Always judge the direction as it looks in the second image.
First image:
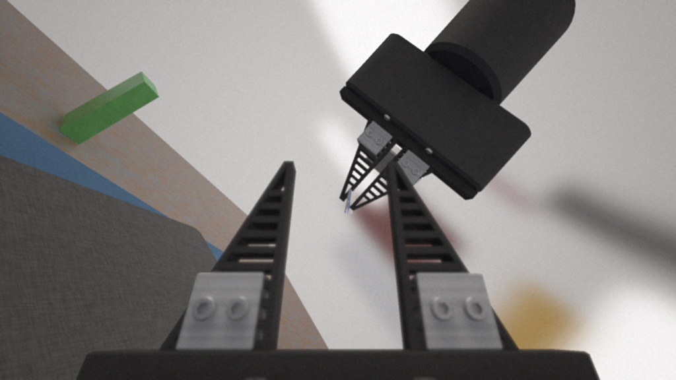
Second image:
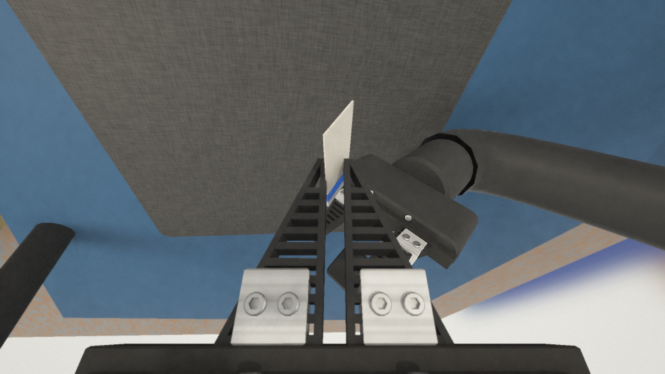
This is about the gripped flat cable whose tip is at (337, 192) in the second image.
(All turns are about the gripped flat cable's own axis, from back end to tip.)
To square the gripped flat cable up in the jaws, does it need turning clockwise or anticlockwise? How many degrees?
32° anticlockwise
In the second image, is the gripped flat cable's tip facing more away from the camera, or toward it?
away
